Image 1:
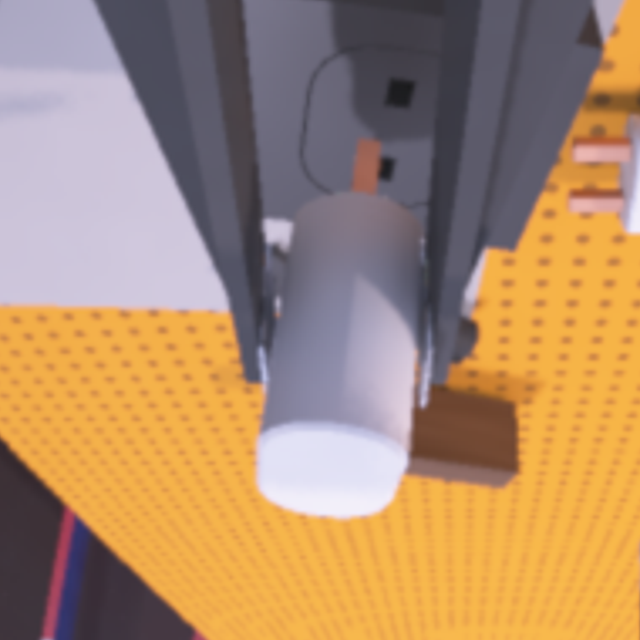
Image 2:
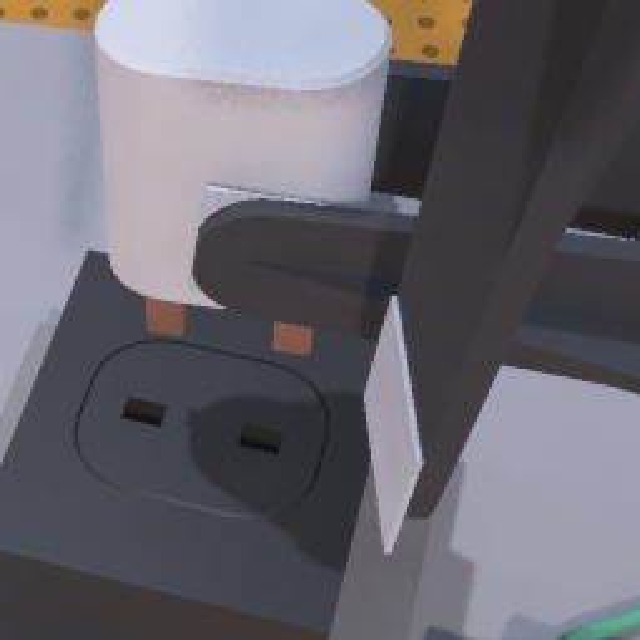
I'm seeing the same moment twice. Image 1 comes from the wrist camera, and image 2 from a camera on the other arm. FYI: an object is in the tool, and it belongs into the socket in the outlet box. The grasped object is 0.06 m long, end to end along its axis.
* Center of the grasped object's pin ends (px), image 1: x=361, y=186
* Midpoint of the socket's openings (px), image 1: x=390, y=132
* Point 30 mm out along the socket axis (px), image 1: x=386, y=241
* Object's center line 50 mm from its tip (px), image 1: x=333, y=424
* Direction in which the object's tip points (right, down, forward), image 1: [0.10, -0.92, 0.39]
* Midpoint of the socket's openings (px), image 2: x=202, y=425
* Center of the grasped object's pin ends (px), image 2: x=229, y=337
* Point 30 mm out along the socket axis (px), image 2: x=216, y=312
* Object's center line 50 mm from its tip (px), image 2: x=238, y=85
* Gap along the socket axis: 18.6 mm
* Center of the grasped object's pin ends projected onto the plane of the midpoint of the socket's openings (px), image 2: x=219, y=404
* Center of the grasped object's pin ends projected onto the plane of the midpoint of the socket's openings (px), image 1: x=365, y=122
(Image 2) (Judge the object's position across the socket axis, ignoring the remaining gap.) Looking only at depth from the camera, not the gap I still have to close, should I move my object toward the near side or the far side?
Toward the near side.
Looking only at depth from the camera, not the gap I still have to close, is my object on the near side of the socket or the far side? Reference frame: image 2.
It's on the far side.
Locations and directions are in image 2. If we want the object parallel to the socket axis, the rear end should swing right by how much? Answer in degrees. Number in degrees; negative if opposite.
4
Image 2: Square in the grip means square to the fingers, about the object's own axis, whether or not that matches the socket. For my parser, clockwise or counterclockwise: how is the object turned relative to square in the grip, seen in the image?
clockwise
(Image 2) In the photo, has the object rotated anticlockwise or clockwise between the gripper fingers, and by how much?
It has rotated 6° clockwise between the fingers.
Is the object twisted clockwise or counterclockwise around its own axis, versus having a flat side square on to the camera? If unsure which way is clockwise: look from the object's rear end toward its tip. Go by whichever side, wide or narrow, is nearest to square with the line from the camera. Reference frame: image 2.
Clockwise
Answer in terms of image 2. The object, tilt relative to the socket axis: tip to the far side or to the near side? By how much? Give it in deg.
Near side, 3°
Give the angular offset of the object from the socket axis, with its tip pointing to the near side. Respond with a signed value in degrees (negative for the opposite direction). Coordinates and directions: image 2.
3
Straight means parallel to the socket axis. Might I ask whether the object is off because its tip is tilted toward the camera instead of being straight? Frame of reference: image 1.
Yes
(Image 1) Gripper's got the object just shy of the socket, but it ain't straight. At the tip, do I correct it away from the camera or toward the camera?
Away
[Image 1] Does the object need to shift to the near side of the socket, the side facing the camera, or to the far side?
far
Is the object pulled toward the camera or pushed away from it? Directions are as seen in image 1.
pulled
